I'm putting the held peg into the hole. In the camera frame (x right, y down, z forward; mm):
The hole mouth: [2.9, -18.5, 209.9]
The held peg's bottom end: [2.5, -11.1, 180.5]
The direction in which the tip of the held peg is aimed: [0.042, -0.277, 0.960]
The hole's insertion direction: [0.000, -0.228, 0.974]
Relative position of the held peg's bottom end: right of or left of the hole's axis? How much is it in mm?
0 mm

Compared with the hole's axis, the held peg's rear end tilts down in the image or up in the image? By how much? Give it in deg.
3 degrees down

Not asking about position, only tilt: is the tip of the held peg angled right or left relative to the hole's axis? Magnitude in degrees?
2 degrees right

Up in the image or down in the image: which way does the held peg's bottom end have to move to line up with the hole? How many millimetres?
1 mm up
